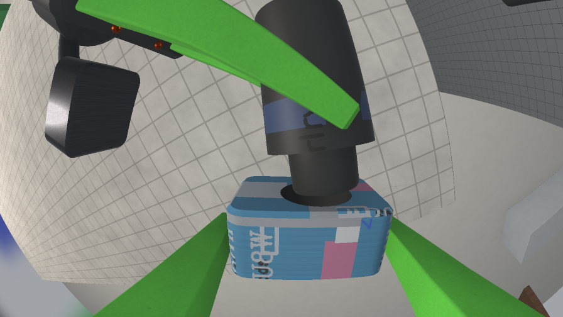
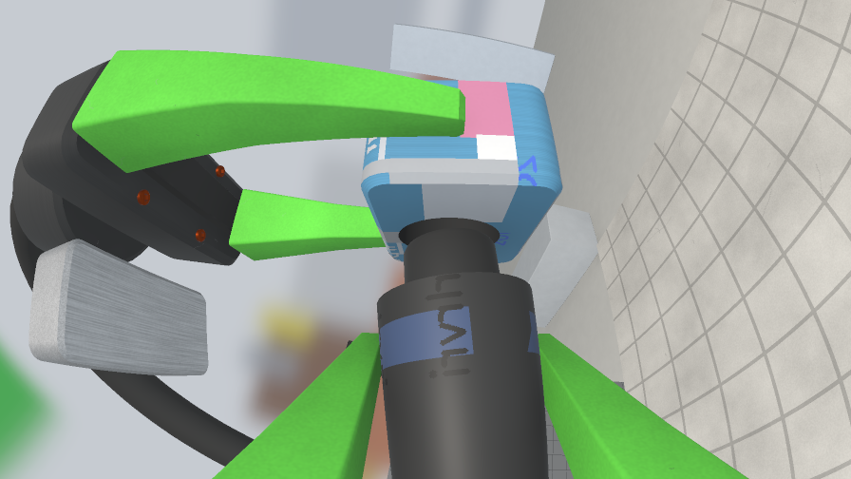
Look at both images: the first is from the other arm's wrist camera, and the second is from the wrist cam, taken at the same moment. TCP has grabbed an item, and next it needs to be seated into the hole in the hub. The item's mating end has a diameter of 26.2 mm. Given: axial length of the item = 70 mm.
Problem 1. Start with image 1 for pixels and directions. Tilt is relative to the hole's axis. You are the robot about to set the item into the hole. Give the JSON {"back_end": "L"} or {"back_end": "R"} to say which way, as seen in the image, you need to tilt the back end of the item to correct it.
{"back_end": "R"}
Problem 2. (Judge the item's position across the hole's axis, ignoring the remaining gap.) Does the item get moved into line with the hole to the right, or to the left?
left
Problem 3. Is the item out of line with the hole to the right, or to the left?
right
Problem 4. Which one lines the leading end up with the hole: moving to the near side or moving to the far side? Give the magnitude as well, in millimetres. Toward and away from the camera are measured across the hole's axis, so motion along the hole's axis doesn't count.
0.8 mm to the near side
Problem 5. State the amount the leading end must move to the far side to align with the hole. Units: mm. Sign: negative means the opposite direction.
-0.8
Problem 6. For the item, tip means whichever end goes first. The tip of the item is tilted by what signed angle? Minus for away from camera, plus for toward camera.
+4°
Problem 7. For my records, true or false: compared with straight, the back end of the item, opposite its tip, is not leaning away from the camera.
False
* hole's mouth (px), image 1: [316, 192]
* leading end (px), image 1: [326, 186]
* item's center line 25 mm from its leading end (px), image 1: [317, 122]
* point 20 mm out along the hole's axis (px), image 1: [318, 141]
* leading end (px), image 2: [449, 250]
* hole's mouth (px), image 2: [449, 237]
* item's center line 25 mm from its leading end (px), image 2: [458, 336]
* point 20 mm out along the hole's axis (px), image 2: [448, 309]
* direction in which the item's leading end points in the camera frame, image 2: [-0.06, -0.87, 0.49]
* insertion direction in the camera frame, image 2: [0.02, -0.94, 0.34]
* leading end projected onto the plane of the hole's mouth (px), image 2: [449, 242]
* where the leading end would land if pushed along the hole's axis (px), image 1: [325, 192]
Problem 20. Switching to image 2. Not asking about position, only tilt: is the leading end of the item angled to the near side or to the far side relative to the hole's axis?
far side
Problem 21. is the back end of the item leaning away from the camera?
no
